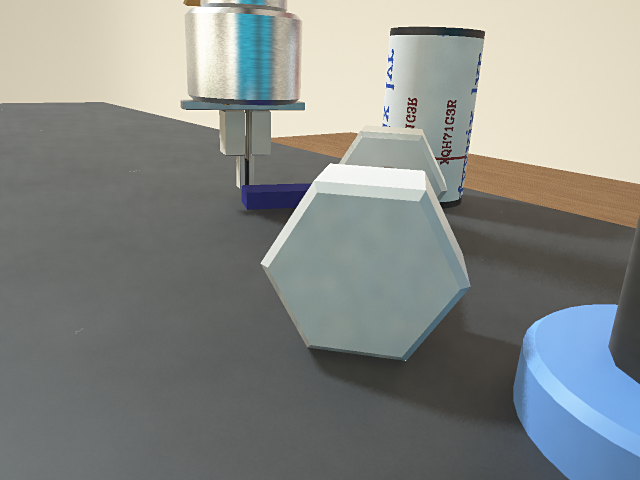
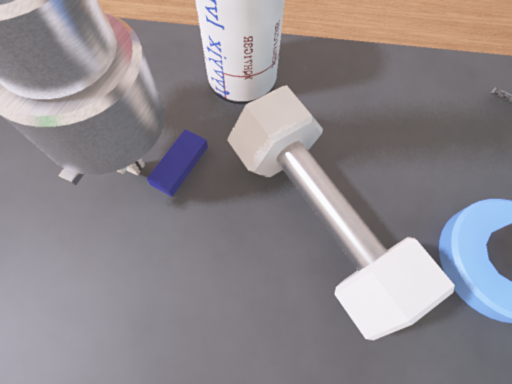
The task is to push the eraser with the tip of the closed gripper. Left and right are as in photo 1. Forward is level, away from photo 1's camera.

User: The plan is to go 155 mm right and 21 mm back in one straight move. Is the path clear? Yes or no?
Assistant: No
